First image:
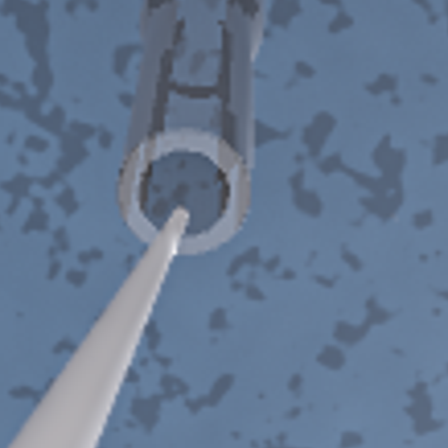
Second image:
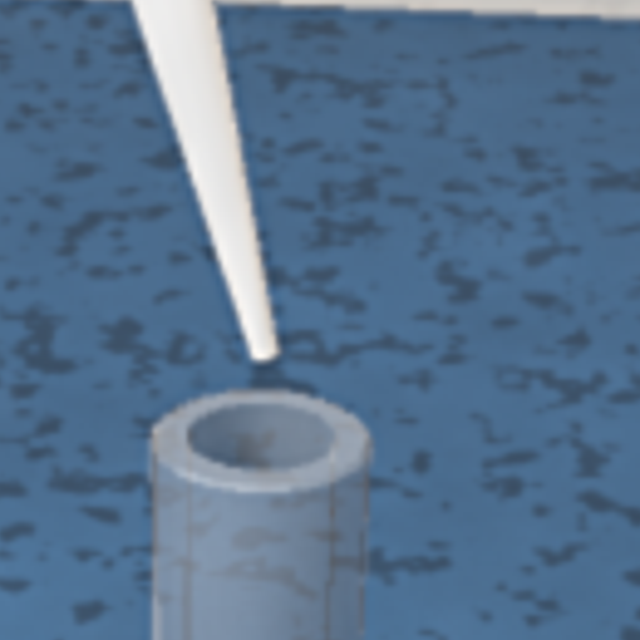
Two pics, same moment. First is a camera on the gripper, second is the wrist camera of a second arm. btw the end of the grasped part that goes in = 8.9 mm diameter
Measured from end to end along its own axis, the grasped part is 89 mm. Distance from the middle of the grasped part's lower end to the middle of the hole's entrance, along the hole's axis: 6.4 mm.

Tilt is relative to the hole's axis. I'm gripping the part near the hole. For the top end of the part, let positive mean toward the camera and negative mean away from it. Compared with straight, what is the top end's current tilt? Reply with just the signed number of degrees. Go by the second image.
-9.9

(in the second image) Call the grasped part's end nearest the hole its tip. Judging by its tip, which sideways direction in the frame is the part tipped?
Right

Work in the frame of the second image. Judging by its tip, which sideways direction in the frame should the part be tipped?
Left

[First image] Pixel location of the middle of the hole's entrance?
(183, 194)

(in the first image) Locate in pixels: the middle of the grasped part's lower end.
(181, 214)

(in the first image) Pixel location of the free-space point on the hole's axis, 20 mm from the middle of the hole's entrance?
(175, 267)

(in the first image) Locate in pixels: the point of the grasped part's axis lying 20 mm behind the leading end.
(125, 317)

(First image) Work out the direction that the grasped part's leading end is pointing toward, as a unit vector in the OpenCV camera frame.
[0.35, -0.68, 0.64]

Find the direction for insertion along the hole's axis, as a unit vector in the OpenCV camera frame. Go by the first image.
[0.11, -0.57, 0.81]

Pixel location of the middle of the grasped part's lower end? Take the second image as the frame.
(265, 355)

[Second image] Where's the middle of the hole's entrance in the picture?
(261, 436)

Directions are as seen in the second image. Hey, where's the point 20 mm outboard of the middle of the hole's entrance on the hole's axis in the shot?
(266, 176)

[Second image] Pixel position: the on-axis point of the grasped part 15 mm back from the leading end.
(212, 152)

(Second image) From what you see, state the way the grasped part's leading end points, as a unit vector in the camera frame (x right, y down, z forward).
[0.25, 0.91, 0.33]

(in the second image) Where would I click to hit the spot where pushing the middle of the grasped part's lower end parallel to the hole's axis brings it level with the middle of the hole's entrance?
(264, 435)

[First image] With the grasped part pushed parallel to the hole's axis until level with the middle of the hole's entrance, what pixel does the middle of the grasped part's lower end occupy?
(183, 192)

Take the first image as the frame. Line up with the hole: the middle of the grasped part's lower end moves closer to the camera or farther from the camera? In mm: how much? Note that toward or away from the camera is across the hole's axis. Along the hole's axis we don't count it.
0 mm
